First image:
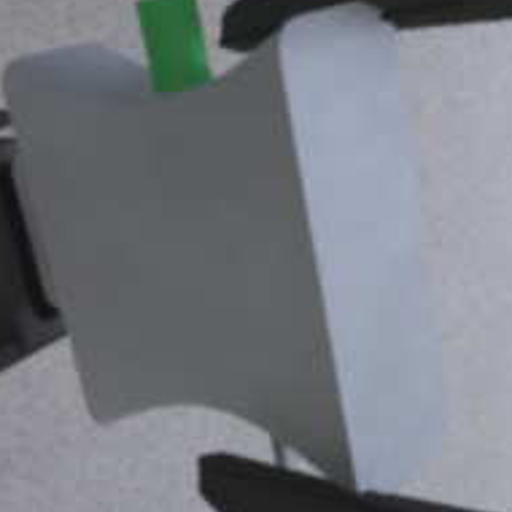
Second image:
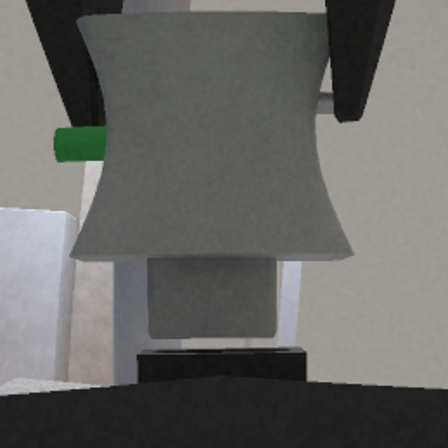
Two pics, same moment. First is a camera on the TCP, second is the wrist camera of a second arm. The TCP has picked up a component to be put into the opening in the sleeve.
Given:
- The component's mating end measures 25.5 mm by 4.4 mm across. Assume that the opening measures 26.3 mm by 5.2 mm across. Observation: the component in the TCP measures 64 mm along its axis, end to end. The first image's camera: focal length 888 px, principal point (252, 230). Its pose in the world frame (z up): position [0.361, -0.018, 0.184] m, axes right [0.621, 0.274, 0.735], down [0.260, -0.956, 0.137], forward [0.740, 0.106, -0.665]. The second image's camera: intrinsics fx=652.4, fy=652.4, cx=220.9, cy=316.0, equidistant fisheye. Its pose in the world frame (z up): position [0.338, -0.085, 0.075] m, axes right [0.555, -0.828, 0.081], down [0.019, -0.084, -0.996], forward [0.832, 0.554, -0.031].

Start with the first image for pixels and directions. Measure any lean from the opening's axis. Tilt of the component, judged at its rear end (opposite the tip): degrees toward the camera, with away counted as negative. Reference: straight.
-1.9°
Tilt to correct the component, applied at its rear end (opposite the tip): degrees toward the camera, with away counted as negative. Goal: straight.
1.9°
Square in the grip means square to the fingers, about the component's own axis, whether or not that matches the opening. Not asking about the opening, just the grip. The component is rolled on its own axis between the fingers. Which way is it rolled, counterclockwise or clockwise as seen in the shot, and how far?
Counterclockwise, 22.0°
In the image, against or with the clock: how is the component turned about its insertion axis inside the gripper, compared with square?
against the clock
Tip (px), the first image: (40, 231)
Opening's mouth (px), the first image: (30, 242)
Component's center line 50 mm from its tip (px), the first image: (280, 252)
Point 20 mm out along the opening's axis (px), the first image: (105, 251)
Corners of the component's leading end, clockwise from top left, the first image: (9, 161), (32, 154), (69, 296), (48, 306)
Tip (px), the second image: (212, 337)
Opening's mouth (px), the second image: (221, 350)
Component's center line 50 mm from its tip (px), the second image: (211, 91)
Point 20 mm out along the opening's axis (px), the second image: (220, 248)
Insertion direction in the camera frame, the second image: [0.01, 1.00, 0.05]
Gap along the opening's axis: 2.5 mm
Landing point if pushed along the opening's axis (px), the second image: (212, 350)
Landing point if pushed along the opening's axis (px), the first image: (31, 230)
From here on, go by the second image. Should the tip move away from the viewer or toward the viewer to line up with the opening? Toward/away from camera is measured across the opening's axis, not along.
Toward
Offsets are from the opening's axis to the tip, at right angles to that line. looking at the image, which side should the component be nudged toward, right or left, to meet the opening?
right
